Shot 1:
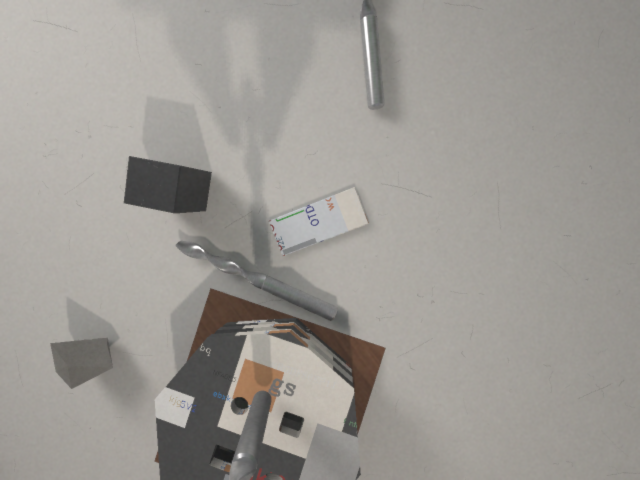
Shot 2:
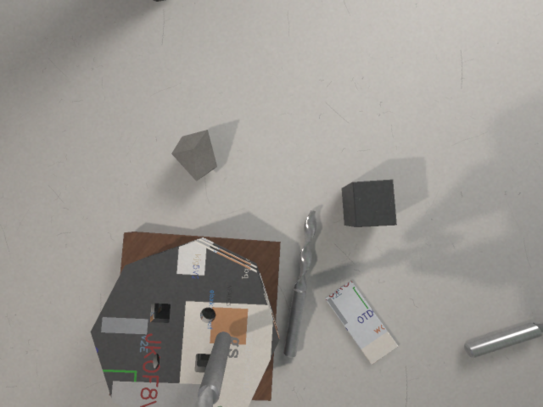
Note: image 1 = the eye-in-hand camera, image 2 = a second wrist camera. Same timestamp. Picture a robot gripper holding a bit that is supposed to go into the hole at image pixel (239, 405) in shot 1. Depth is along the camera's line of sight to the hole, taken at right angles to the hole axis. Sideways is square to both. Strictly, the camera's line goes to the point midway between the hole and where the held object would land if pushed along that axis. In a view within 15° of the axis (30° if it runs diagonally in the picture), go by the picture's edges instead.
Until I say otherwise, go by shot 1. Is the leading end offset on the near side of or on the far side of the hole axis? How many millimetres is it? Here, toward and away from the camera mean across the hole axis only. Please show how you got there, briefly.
Shot 1: leading end at (262, 398), hole at (239, 405)
Shot 2: leading end at (223, 338), hole at (207, 315)
Let g be the gap along the axis, d the offset away from shot 1's camera, and s the offset to the right in shot 1
s ≈ 8.9 mm
In shot 1 it looks -8.1 mm out along the axis: 0.5 g + 0.86 d - 0.04 s = -8.1
In shot 2 it looks 14.5 mm across the axis (right is positive): -0.98 d + 0.2 s = 14.5
Solving: g = 6.8 mm, d = -13.0 mm
=> 13.0 mm to the near side
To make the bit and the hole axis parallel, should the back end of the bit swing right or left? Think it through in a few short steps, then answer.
Leading end at (262, 398)
50 mm back along its center line: (242, 472)
If it were straight, that would be at (232, 465)
The difference has a component of 12.3 px right
At about 2.82 px/mm, that's 12.3 / 2.82 = 4.4 mm
Its back end leans asin(4.4 / 50) = 5° that way, so its leading end points left
=> left
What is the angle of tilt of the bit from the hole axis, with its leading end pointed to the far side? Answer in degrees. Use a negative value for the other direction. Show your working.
If it were straight, the bit would be seen about 28° from end-on
It's seen about 29° from end-on
Its back end leans 29 - 28 = 1° to the far side, so its leading end points to the near side
=> -1
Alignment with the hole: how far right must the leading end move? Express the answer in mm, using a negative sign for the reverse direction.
-8.9
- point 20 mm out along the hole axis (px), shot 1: (227, 427)
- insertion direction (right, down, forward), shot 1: [0.05, 0.02, 1.00]
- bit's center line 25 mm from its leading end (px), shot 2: (216, 364)
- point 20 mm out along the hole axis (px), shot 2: (201, 328)
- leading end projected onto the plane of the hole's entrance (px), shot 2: (224, 333)
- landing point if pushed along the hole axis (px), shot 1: (265, 392)
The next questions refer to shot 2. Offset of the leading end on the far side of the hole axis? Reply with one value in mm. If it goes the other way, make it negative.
+7.5
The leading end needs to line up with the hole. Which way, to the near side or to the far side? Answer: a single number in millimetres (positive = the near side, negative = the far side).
+7.5
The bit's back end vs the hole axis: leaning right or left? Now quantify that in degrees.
0°
